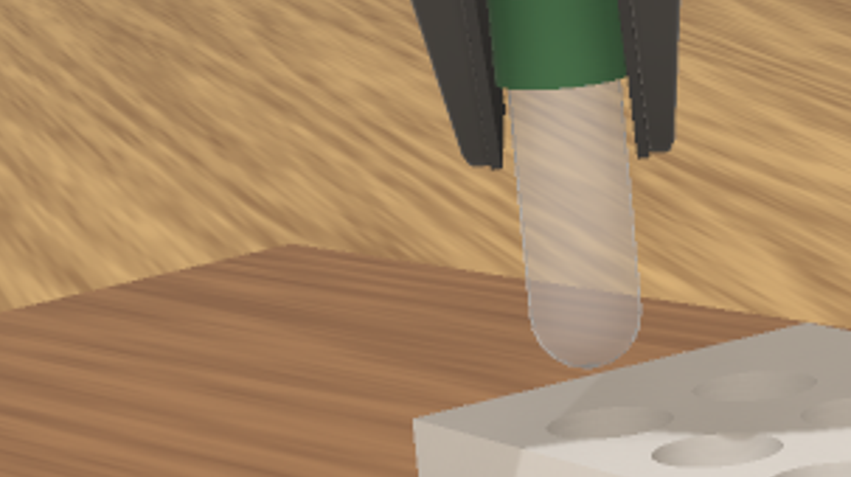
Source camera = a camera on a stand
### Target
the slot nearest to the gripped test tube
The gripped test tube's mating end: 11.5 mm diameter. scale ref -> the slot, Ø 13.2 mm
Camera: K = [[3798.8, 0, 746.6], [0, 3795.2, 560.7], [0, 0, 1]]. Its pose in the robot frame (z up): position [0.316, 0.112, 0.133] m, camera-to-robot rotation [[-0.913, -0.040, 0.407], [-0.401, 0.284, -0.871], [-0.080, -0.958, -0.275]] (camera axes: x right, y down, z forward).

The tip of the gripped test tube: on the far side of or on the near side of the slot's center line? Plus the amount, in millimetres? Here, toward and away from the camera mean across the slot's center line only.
0 mm
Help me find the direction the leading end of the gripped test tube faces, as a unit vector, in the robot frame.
[0.00, 0.00, -1.00]
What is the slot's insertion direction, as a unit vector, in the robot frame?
[0.00, 0.00, -1.00]
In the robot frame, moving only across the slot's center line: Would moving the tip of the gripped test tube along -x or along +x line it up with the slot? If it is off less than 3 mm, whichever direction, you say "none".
none
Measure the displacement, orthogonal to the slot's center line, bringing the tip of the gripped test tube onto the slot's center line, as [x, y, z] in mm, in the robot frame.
[-1.4, -0.3, 0.0]
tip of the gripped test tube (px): [590, 365]
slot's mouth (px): [609, 422]
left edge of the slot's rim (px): [546, 428]
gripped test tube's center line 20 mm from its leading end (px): [572, 174]
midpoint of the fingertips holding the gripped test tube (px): [570, 134]
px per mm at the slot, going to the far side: 2.3
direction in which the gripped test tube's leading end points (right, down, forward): [0.08, 0.96, 0.28]
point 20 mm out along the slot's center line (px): [592, 232]
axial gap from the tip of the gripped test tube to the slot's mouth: 6 mm
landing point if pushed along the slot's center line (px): [596, 423]
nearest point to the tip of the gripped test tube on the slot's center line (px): [604, 365]
